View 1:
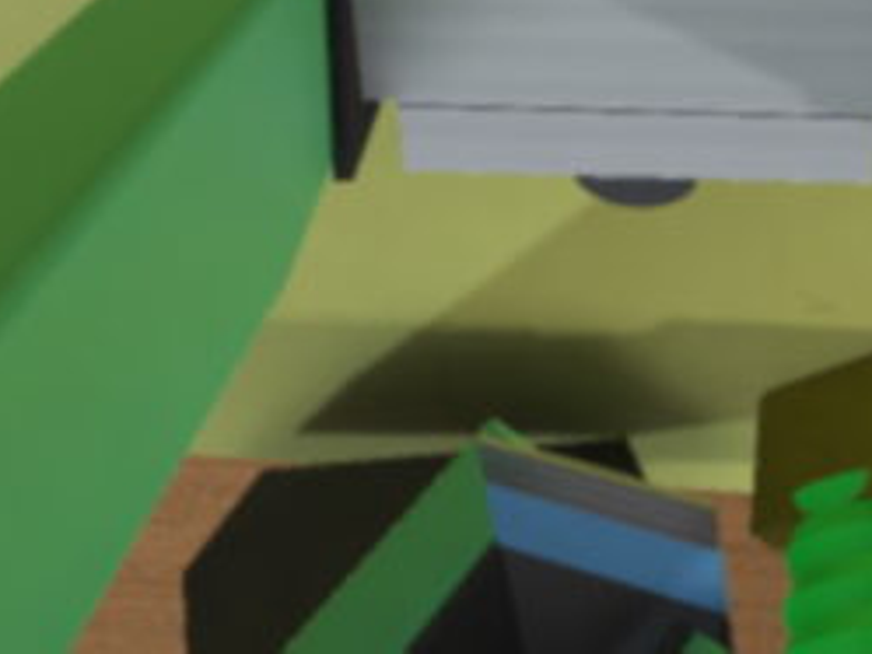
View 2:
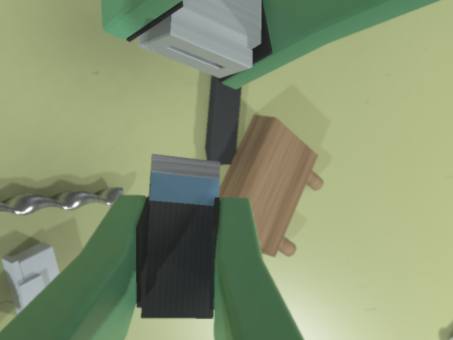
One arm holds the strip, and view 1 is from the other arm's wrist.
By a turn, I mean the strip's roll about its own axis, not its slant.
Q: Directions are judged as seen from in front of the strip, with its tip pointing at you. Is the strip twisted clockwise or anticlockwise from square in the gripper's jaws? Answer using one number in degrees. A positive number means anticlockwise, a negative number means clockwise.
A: 28
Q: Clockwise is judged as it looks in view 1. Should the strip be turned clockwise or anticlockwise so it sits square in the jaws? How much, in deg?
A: 28° clockwise
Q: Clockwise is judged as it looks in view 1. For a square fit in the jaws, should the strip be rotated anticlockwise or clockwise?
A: Clockwise
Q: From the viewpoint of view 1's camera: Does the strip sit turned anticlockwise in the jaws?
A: Yes
